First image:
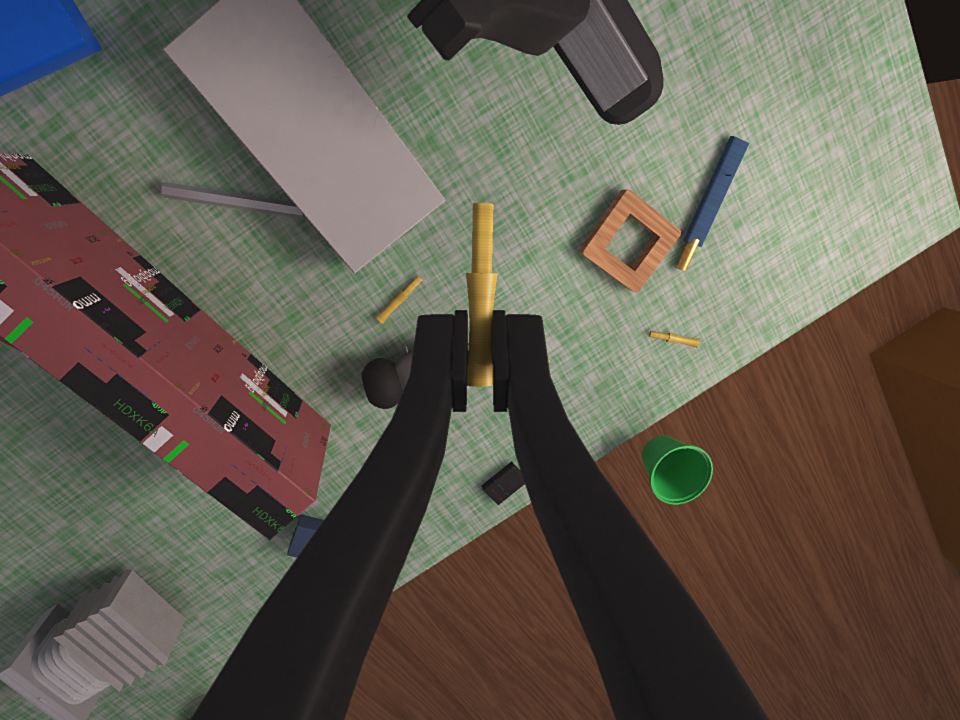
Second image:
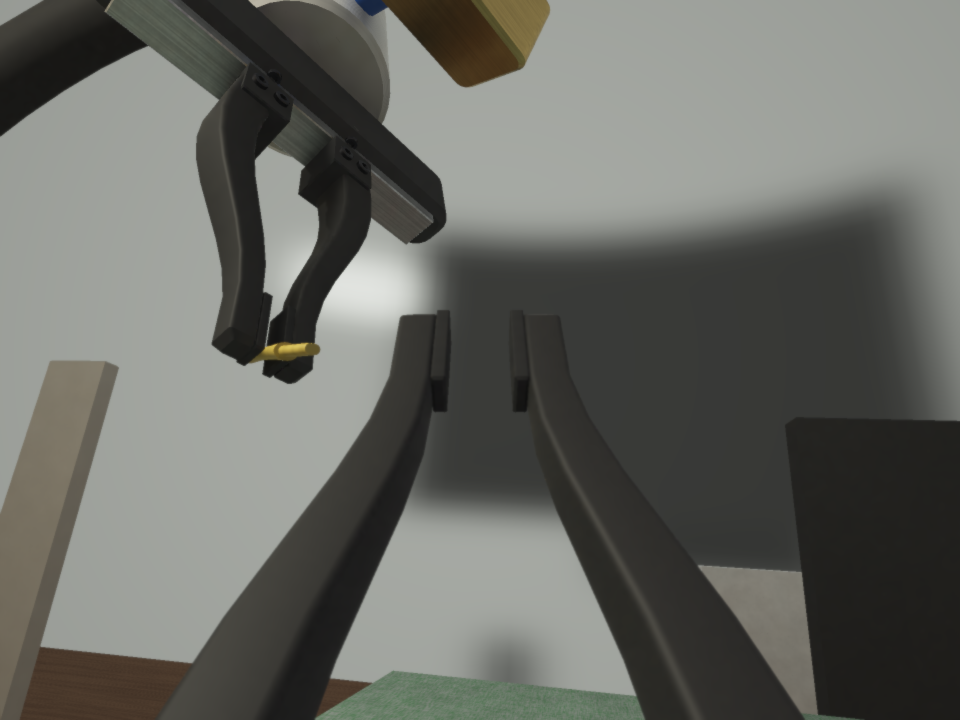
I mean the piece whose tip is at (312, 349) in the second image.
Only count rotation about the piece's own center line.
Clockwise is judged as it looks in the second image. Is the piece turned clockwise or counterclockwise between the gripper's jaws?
counterclockwise

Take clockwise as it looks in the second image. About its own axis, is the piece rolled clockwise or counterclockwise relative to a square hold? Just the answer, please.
counterclockwise
